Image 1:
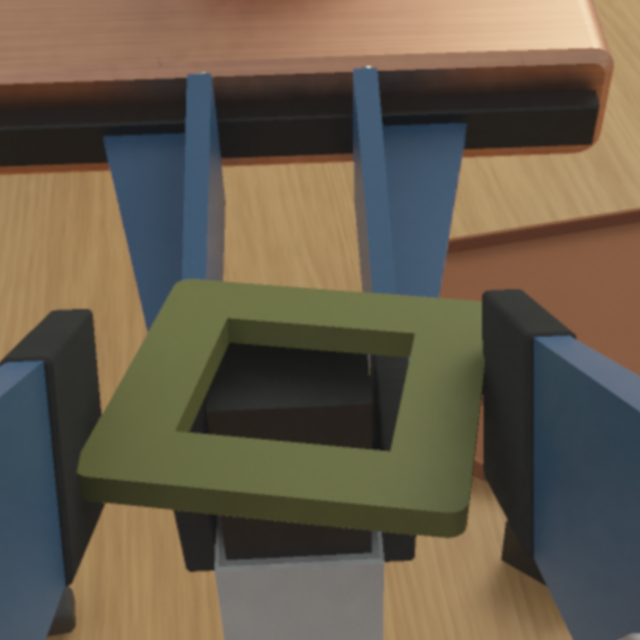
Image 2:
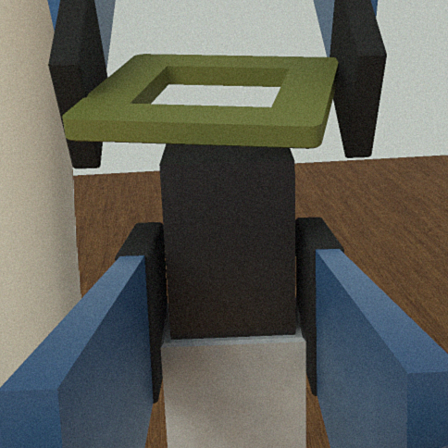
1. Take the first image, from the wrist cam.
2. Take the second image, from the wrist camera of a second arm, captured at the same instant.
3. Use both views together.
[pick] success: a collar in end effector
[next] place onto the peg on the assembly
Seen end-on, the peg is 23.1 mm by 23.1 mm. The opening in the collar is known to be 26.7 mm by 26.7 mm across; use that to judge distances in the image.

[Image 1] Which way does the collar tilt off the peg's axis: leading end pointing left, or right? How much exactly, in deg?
Left, 1.0°

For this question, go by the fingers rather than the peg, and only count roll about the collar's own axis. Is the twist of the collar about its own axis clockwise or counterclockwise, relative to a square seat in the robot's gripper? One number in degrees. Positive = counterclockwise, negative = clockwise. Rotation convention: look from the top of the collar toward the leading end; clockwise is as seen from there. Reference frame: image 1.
-12.9

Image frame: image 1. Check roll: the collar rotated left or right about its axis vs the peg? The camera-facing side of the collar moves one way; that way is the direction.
Left

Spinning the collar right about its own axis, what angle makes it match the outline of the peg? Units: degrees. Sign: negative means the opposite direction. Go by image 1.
+12.0

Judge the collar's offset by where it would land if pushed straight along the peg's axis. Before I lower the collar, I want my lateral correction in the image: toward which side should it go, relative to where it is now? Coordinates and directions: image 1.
The left.

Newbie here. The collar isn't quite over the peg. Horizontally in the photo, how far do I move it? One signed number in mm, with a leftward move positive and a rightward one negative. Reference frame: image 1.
+2 mm

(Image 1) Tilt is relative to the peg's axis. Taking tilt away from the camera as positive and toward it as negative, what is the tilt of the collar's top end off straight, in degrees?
+8.2°

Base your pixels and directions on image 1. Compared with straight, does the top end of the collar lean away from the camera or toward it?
away

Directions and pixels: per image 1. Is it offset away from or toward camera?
Toward

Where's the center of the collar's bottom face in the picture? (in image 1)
[303, 404]

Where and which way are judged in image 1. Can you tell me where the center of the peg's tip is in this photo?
[288, 352]

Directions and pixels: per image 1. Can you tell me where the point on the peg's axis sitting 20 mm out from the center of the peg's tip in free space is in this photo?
[281, 242]

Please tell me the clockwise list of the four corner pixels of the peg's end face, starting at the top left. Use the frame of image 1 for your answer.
[211, 305], [362, 299], [372, 403], [206, 411]

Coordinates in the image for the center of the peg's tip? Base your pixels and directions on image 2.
[227, 148]

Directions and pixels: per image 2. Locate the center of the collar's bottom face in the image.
[215, 104]

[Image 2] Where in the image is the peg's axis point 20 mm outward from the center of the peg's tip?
[223, 35]

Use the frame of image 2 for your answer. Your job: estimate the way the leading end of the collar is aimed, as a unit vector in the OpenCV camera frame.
[0.02, 0.88, 0.47]

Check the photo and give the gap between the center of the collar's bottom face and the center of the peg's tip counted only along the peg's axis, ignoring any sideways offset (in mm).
5 mm

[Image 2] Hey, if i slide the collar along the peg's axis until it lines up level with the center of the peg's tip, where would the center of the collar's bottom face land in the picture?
[216, 130]

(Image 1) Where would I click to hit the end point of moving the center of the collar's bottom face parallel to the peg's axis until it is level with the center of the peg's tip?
[304, 432]

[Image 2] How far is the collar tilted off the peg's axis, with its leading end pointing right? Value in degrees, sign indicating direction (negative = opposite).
+0.9
